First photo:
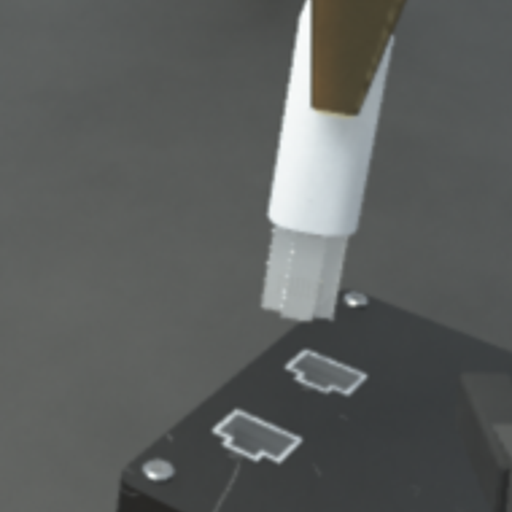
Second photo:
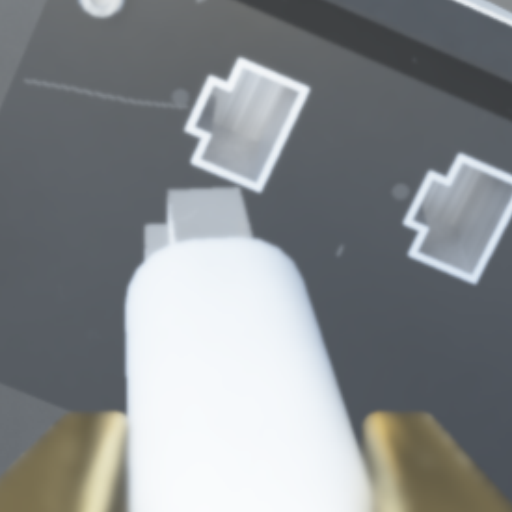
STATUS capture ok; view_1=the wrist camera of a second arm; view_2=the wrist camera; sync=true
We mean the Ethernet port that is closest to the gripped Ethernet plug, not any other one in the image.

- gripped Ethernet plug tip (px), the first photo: (297, 307)
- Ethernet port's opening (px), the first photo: (257, 435)
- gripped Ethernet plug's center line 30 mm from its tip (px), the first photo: (328, 132)
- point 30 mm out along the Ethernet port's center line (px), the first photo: (284, 289)
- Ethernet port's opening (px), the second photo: (249, 125)
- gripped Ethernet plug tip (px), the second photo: (204, 246)
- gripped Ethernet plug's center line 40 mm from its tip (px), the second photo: (243, 482)
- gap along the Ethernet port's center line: 29 mm
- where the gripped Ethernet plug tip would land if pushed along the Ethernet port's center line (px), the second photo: (218, 145)
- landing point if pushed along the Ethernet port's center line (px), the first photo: (269, 450)
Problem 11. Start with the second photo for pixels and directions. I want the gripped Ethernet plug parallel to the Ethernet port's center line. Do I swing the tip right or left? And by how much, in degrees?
right, 7°
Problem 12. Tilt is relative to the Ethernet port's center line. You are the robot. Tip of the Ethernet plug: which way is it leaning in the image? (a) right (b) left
b
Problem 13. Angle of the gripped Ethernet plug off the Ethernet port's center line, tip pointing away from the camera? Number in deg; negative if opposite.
+1
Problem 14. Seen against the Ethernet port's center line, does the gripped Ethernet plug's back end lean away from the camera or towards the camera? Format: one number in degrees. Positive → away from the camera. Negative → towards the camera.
-1
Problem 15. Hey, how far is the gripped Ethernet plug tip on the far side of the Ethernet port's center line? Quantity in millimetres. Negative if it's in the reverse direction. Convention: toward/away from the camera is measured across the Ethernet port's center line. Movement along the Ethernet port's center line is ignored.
+3
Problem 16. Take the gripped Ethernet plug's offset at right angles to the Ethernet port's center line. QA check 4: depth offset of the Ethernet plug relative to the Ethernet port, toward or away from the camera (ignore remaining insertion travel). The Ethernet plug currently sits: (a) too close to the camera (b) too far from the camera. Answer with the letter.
b
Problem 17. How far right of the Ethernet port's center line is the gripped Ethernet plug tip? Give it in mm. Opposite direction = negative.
-3
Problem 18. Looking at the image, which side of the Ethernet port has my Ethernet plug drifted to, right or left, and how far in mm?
Left, 3 mm
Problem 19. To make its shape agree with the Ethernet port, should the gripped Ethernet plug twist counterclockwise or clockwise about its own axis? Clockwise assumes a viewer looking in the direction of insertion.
clockwise
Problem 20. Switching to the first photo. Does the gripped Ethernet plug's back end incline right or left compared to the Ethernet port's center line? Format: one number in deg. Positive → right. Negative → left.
-1
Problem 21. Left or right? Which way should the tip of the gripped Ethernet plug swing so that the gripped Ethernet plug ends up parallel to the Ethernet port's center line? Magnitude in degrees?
left, 1°
